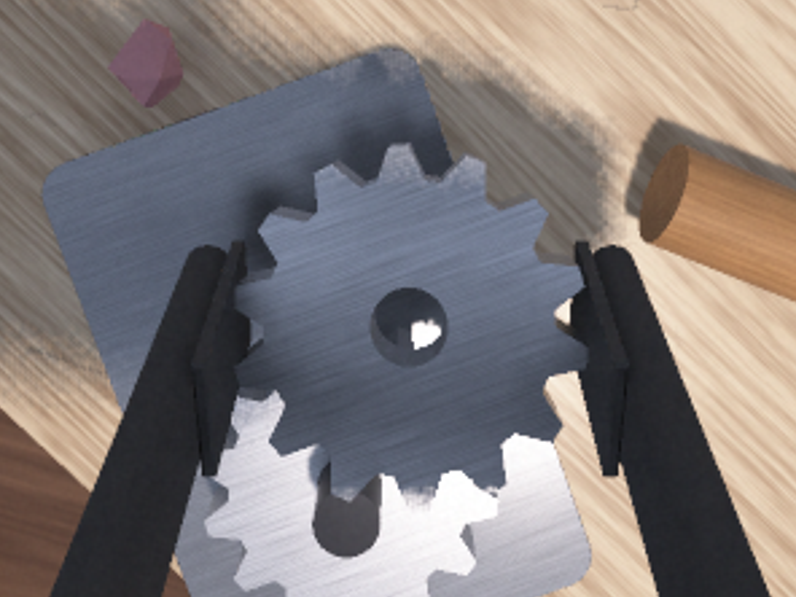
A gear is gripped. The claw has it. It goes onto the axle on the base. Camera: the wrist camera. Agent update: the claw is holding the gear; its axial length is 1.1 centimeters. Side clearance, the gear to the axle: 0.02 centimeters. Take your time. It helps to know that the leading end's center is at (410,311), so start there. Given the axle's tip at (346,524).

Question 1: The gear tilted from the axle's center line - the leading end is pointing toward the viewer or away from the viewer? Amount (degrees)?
Away, 6°

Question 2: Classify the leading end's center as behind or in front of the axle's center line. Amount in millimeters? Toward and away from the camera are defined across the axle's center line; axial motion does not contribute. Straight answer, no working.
In front, 40.7 mm

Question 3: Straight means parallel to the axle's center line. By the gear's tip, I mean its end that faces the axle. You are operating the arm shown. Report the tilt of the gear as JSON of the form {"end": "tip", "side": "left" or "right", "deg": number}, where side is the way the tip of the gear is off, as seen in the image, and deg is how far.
{"end": "tip", "side": "right", "deg": 3}

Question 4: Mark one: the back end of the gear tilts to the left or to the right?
left

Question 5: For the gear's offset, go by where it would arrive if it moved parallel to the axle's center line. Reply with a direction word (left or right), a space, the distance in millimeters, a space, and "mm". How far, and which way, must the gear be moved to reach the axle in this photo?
left 10.0 mm
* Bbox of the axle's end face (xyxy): [312, 490, 380, 557]
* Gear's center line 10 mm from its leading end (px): (409,325)
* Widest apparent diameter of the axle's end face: 68 px
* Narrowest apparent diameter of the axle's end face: 66 px
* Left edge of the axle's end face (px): (312,523)
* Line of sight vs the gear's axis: 13°
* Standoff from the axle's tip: 4.8 mm
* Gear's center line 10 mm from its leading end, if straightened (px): (412,331)
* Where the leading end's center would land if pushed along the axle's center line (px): (410,302)
